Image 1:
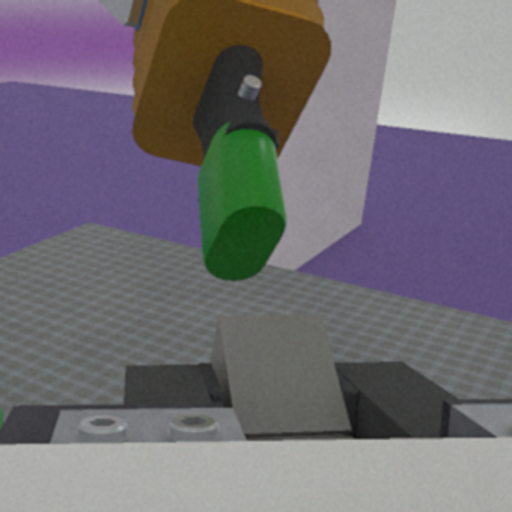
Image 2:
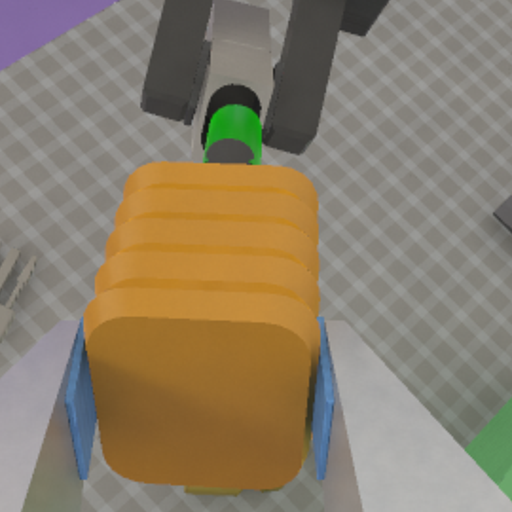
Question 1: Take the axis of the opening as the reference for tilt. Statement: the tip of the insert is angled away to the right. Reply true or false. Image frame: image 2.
true
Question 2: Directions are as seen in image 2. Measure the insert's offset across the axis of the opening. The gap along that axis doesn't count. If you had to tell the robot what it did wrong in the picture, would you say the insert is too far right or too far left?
I'd say it's too far right.
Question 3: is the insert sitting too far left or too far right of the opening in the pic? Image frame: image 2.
too far right
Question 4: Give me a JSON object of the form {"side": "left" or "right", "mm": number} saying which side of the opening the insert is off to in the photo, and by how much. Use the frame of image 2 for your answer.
{"side": "right", "mm": 1.3}
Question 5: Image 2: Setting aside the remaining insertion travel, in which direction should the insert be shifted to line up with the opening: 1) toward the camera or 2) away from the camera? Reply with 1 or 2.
2
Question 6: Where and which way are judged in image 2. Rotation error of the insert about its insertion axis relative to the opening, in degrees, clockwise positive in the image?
-13
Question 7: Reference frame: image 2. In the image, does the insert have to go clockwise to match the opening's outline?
Yes.
